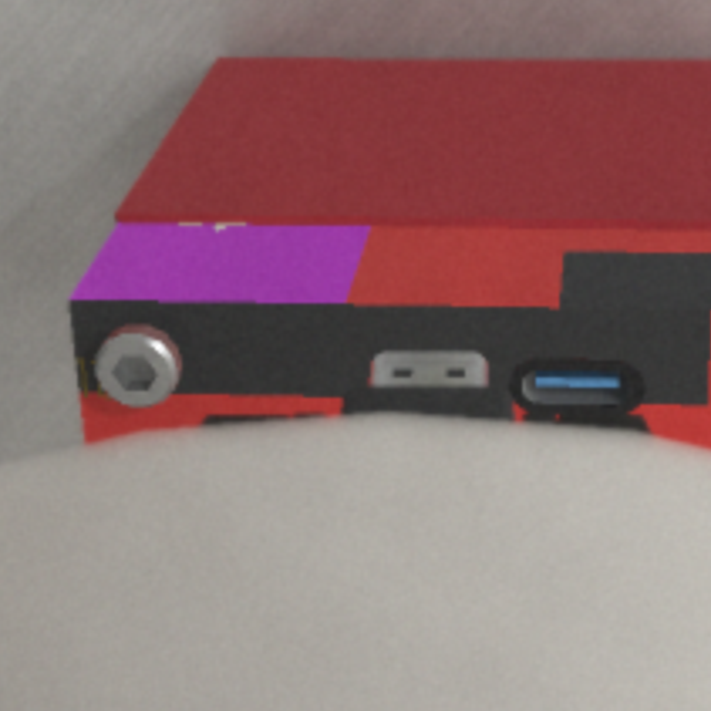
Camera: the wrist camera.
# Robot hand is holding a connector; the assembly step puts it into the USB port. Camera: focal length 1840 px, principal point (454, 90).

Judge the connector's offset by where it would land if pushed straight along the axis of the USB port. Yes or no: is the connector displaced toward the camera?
Yes
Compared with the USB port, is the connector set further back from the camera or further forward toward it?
Further forward
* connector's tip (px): (429, 366)
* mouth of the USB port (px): (576, 387)
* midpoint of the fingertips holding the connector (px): (425, 520)
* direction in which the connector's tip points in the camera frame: [0.00, -0.35, 0.94]
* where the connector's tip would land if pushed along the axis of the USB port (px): (450, 273)
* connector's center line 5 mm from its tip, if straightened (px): (421, 401)
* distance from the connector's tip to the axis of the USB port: 14.0 mm
